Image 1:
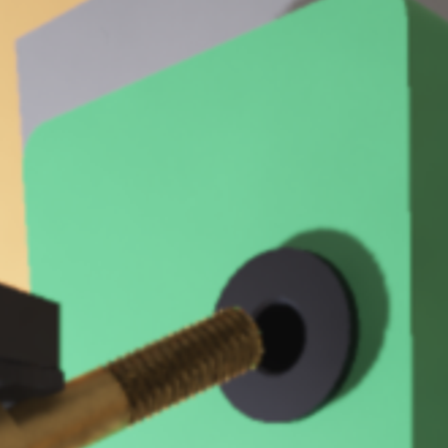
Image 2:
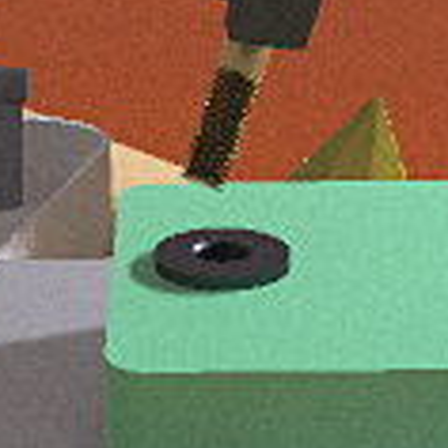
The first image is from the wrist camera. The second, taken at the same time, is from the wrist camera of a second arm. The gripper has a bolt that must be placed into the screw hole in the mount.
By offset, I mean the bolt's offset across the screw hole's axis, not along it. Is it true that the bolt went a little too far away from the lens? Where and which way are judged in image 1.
No

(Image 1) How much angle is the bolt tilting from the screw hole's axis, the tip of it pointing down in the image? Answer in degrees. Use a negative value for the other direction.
-25

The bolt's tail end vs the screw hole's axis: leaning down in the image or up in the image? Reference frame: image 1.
down

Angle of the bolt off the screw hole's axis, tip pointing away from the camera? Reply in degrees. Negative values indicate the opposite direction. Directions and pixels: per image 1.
-17

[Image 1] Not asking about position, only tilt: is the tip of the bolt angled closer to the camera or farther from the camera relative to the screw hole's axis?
closer
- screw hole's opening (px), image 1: [274, 337]
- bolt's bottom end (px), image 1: [242, 336]
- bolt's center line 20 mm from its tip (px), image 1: [104, 401]
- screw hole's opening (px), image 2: [222, 251]
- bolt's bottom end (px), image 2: [201, 184]
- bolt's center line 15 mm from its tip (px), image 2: [230, 99]
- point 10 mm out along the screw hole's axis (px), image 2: [221, 193]
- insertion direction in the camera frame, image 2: [0.02, 0.98, 0.21]
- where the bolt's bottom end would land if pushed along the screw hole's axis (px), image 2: [201, 249]
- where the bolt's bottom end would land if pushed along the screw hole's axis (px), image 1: [296, 341]
